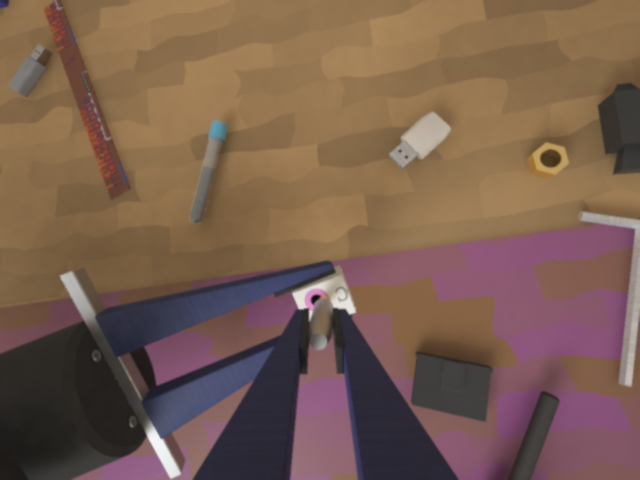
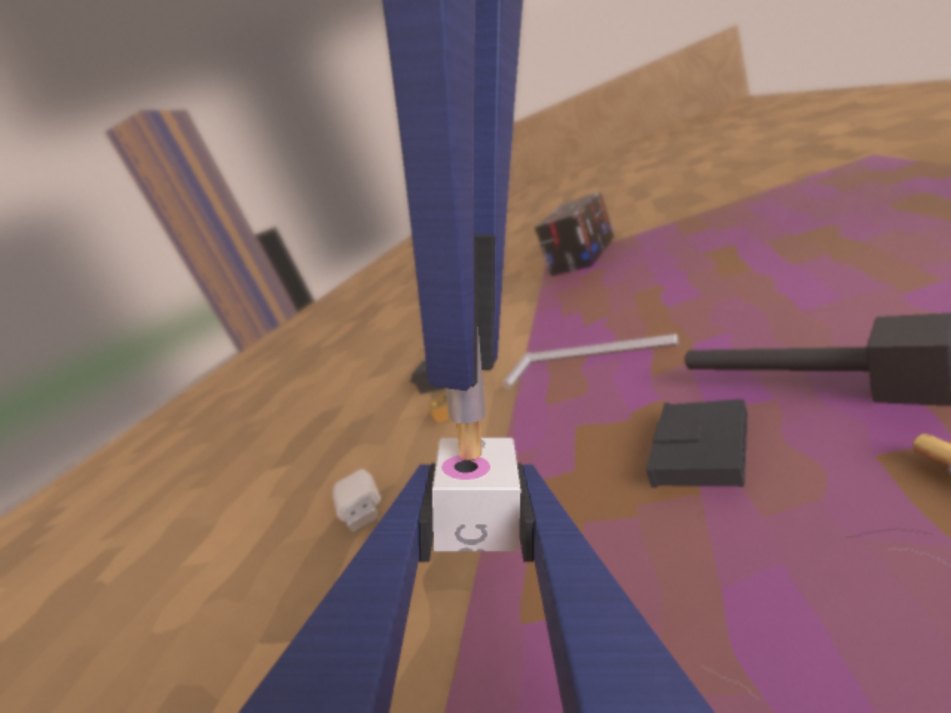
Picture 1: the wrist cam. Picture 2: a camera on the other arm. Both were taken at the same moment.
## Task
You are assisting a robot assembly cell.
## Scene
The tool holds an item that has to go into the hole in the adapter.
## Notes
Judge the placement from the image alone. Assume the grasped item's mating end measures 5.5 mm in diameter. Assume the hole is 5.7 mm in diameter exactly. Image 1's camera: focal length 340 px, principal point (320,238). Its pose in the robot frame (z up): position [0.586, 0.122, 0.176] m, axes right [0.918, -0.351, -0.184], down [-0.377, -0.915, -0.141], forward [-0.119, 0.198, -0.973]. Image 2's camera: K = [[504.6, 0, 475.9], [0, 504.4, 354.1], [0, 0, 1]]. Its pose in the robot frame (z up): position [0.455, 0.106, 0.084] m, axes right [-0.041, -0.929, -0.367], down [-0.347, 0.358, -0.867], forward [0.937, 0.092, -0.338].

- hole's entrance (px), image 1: (316,300)
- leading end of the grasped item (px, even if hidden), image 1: (324,300)
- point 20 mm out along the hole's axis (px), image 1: (316,318)
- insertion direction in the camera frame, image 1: [-0.01, -0.19, 0.98]
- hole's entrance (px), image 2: (465,466)
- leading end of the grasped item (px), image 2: (471,456)
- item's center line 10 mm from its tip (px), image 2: (467,418)
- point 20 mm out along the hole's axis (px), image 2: (465,385)
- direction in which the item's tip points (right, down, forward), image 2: [0.08, 0.94, 0.34]
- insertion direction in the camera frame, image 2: [0.00, 0.95, 0.30]
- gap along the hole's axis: 0.7 mm
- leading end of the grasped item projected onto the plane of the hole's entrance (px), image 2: (471,459)
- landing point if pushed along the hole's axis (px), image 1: (324,299)
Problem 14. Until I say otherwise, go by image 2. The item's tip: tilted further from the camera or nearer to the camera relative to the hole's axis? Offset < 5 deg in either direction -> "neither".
neither
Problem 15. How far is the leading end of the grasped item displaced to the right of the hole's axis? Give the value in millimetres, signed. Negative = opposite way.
1.3
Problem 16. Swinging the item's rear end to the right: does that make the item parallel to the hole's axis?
yes
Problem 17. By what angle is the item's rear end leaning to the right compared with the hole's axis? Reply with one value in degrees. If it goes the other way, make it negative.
-5
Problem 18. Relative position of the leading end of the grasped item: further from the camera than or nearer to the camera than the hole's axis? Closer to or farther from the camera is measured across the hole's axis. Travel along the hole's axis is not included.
further
